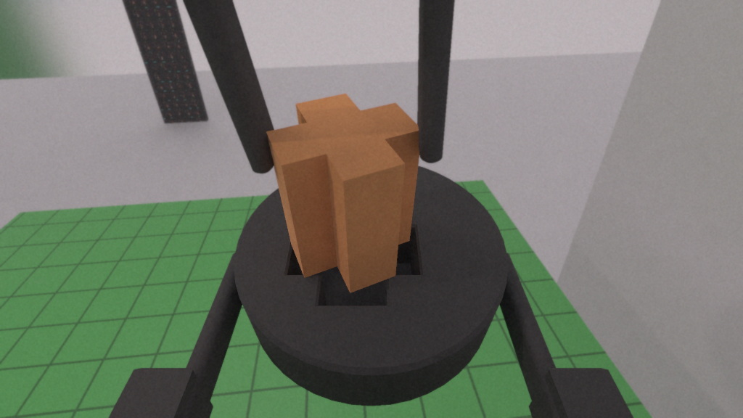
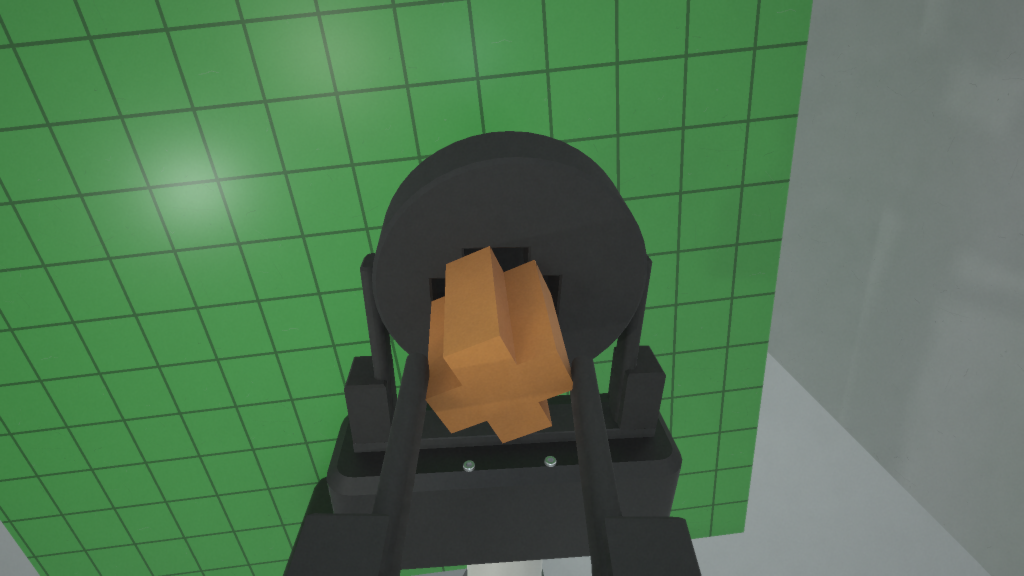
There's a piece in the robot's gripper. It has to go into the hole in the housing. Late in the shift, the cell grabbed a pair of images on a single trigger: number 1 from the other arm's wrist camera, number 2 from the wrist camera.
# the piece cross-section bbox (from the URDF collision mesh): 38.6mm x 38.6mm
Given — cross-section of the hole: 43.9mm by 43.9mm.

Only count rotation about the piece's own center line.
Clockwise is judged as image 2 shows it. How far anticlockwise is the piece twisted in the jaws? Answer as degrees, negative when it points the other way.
24
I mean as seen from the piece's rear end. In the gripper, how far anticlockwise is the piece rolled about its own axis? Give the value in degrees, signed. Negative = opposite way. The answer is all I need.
24
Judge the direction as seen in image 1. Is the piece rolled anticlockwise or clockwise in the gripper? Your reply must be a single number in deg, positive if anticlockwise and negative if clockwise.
24
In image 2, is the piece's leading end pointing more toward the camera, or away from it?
Away
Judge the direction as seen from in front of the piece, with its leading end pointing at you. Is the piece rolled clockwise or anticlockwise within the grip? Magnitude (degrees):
Clockwise, 24°
